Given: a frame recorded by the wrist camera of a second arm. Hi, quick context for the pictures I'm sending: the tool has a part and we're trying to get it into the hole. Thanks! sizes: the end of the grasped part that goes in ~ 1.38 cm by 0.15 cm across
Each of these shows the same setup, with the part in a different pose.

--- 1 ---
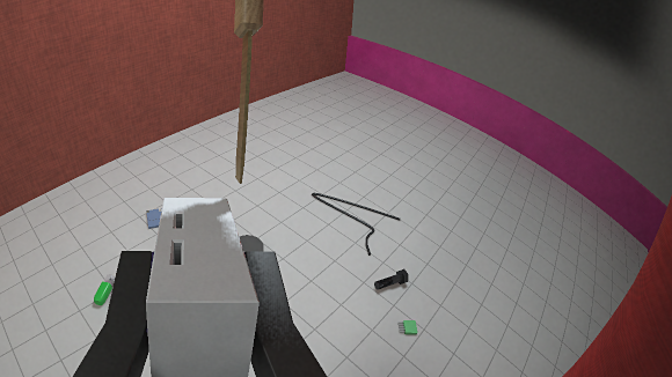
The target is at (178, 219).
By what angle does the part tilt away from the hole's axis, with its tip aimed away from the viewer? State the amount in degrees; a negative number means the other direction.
-4.9
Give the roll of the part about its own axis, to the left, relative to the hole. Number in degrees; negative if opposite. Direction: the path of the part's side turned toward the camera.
0.0
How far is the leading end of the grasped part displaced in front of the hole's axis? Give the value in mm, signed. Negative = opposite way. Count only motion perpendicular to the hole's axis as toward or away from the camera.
-24.5
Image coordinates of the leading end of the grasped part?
(238, 180)
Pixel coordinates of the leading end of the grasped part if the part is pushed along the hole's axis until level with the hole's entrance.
(237, 199)
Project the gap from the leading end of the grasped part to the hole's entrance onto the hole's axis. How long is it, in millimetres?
7.9 mm

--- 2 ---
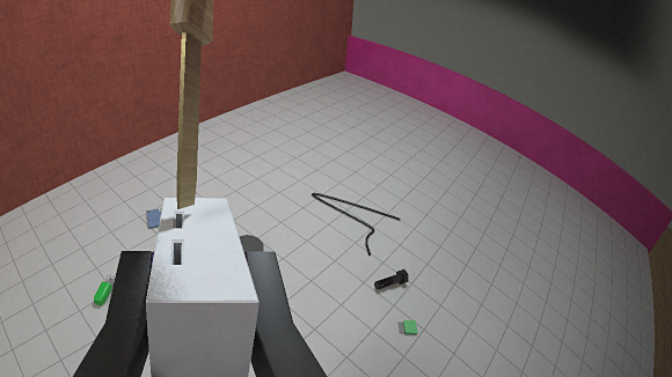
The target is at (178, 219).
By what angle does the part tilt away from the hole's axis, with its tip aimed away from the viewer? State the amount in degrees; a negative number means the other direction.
-11.8
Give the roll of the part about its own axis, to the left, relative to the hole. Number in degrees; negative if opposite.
+24.2
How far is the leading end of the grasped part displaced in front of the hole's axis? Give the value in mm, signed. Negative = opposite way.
-0.1
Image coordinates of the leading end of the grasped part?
(186, 206)
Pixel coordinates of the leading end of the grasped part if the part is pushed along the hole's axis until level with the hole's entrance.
(186, 219)
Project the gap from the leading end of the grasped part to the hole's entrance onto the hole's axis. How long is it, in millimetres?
4.7 mm
